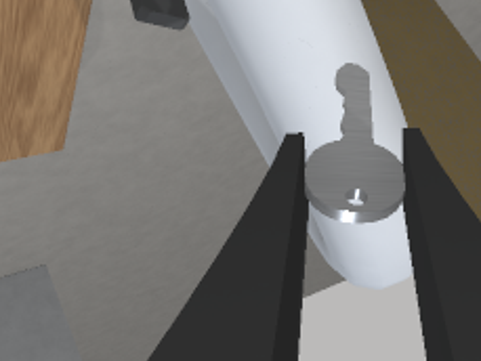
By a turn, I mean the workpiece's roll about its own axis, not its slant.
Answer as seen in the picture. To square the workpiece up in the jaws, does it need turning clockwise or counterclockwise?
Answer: Counterclockwise

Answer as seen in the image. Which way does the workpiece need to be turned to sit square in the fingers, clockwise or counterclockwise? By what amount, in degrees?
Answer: Counterclockwise, 8°
